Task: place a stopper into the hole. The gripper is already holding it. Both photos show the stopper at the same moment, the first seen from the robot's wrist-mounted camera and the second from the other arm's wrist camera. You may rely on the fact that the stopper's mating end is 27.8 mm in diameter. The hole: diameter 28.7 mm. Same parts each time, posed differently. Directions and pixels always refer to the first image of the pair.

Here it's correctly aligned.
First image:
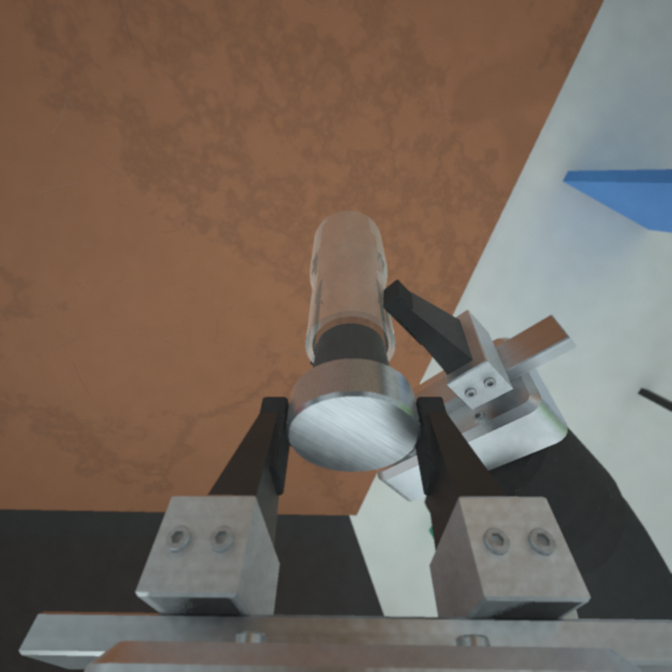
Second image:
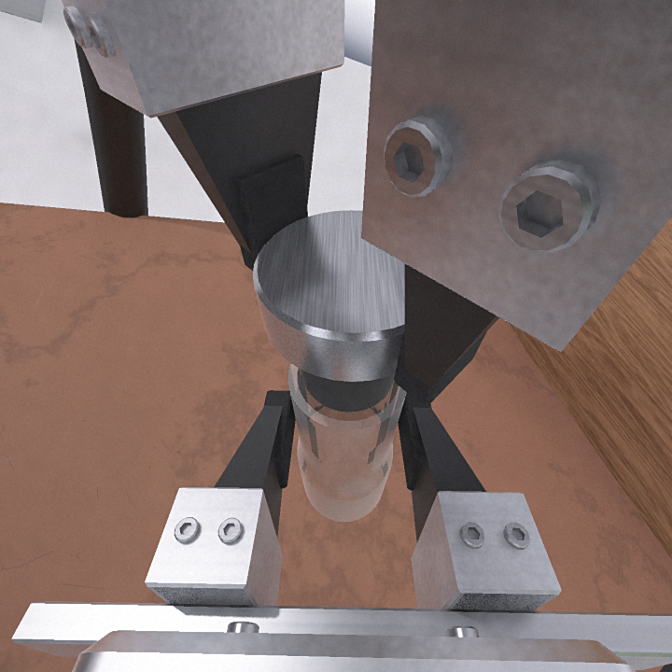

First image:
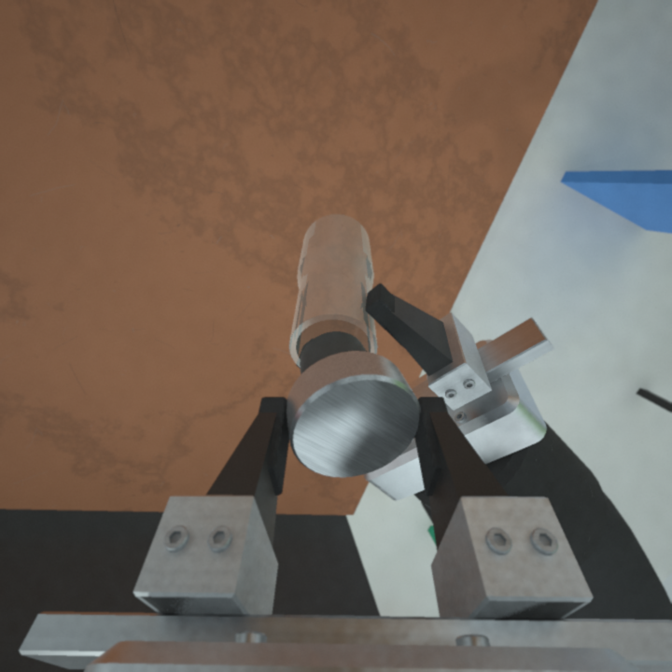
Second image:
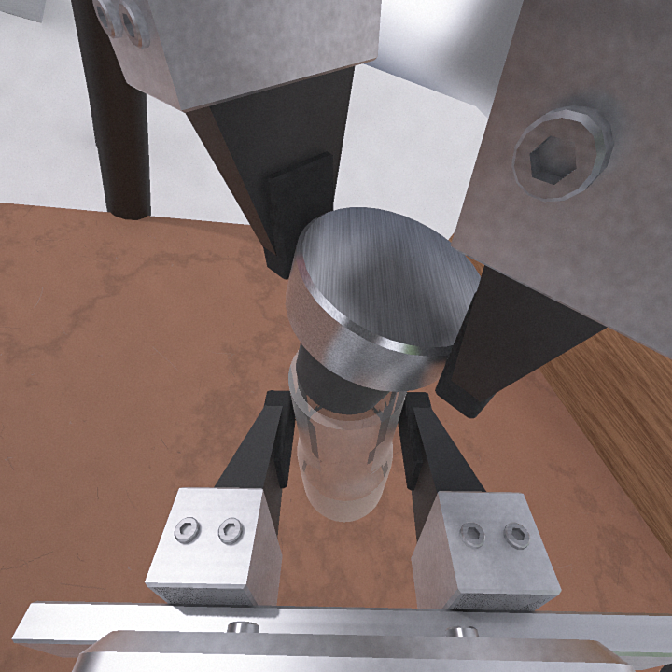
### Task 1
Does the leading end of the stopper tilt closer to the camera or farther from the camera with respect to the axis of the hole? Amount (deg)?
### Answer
farther, 11 deg

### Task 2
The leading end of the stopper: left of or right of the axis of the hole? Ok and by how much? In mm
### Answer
0 mm

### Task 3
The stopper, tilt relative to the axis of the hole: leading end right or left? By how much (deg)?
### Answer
left, 12 deg

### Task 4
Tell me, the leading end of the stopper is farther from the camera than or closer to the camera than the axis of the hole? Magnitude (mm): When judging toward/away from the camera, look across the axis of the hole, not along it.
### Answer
farther, 2 mm

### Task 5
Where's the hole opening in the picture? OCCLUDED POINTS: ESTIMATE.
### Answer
(333, 349)

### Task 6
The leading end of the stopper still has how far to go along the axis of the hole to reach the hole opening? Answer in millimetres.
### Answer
4 mm

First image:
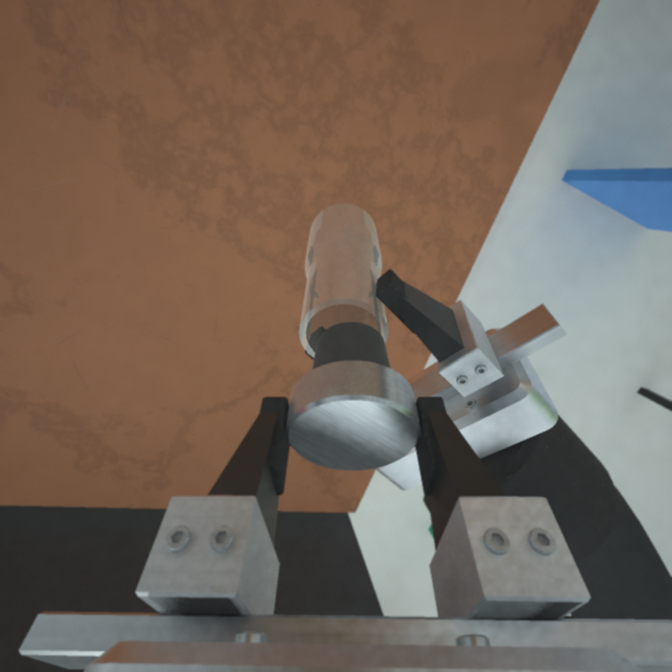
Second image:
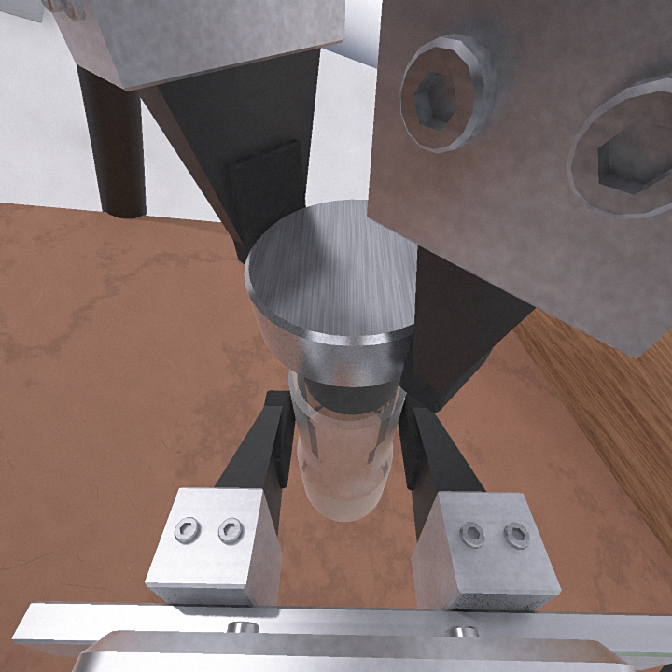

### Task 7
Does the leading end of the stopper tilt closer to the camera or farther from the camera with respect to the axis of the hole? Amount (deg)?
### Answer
closer, 2 deg

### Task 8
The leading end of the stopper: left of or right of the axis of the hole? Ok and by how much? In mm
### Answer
right, 3 mm

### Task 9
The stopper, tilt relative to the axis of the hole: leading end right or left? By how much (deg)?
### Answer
0 deg

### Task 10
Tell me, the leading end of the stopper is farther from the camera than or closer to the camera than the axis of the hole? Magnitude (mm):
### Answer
farther, 1 mm

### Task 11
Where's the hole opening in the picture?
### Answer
(343, 335)

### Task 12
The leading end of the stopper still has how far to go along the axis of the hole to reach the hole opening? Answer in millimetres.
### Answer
6 mm

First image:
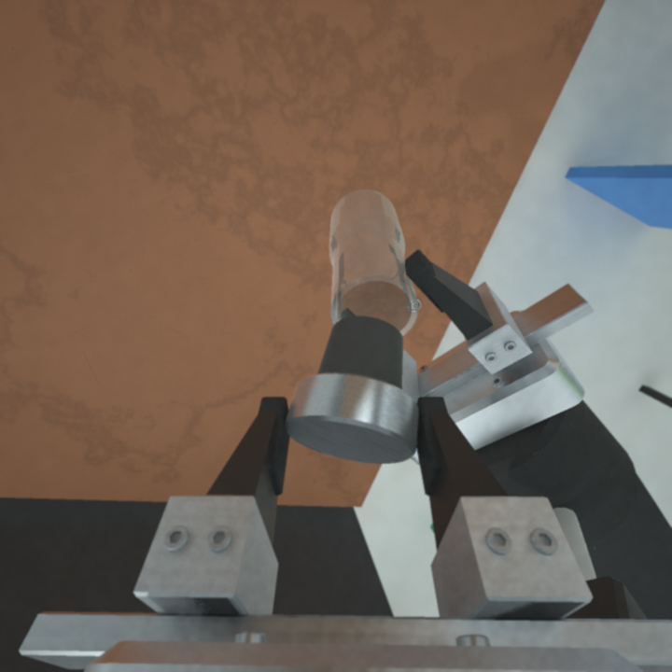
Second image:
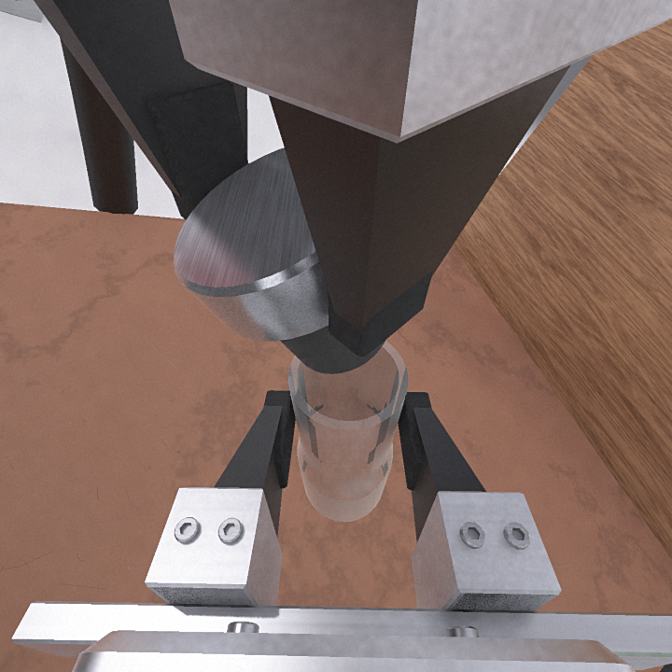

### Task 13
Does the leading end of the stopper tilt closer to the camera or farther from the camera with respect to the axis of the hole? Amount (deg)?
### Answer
closer, 16 deg

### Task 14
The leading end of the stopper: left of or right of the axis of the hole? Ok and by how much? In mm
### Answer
left, 4 mm

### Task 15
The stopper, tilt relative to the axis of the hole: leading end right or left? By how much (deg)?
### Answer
right, 13 deg

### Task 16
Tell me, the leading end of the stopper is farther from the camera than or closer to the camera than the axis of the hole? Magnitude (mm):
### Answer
closer, 1 mm

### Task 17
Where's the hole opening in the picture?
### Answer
(374, 313)

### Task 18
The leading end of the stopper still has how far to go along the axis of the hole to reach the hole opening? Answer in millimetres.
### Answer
16 mm

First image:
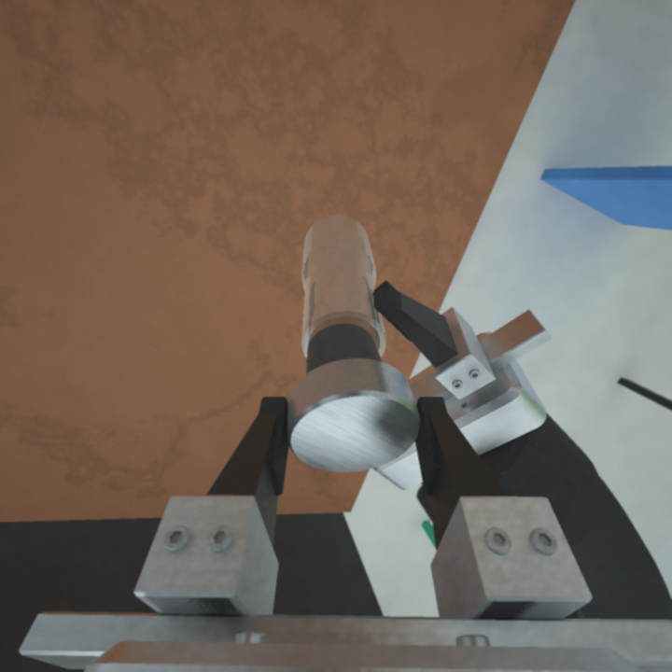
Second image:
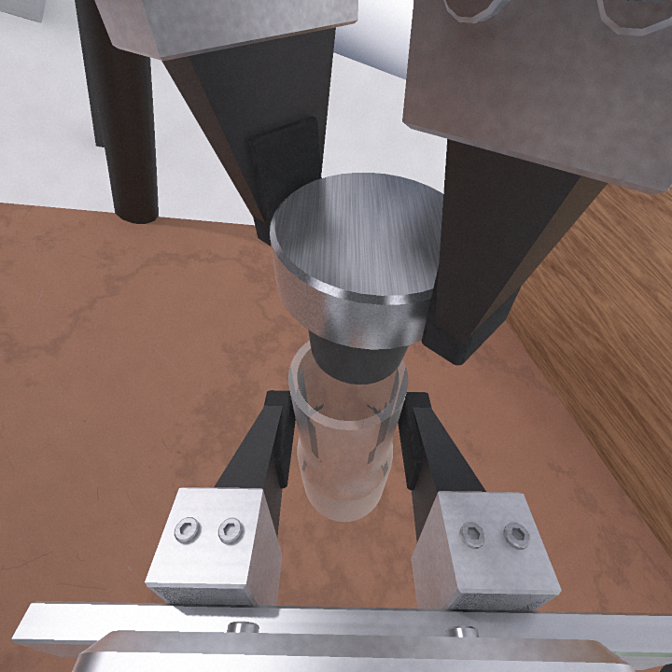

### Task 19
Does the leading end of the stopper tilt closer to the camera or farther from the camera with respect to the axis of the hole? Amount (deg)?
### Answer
0 deg

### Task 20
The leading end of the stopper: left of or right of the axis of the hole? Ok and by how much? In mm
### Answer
left, 1 mm

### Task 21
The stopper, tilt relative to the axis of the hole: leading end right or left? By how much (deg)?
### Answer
left, 4 deg

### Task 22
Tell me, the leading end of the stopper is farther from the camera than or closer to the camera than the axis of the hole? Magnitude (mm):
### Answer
closer, 5 mm

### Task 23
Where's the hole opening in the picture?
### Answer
(344, 345)

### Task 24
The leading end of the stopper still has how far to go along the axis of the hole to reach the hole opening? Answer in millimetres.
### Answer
8 mm

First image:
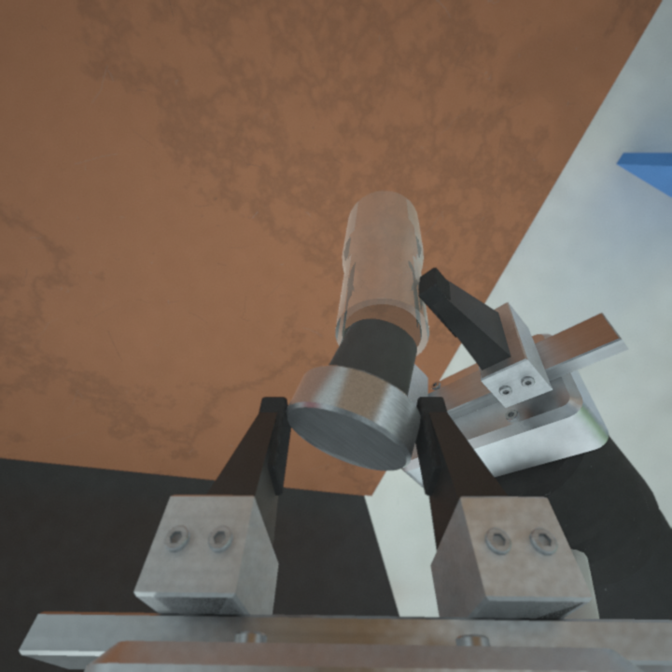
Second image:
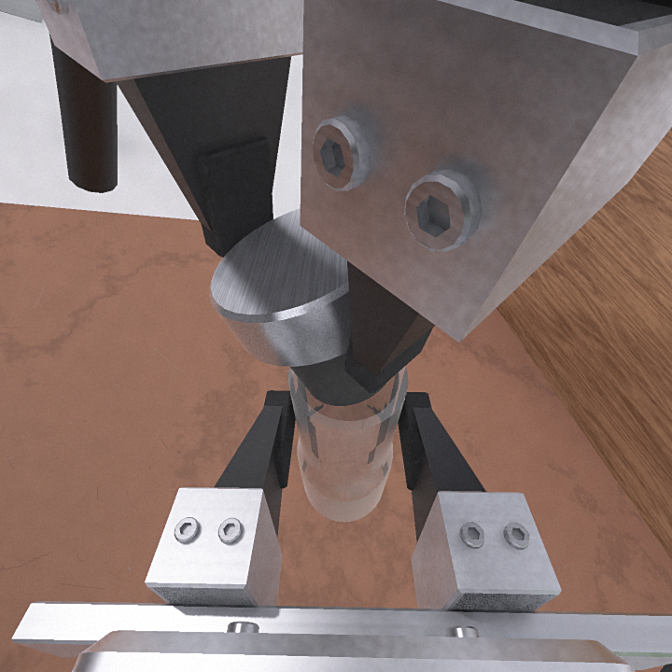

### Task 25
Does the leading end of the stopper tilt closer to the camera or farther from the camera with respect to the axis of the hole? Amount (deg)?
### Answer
closer, 9 deg

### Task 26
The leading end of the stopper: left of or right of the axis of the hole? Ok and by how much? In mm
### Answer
0 mm

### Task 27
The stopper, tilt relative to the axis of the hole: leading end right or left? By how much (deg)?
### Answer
right, 16 deg

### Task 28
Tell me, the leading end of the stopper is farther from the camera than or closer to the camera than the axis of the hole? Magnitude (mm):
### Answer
0 mm

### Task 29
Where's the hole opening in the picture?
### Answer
(381, 335)

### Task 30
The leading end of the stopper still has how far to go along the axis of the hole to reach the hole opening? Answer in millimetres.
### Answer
4 mm
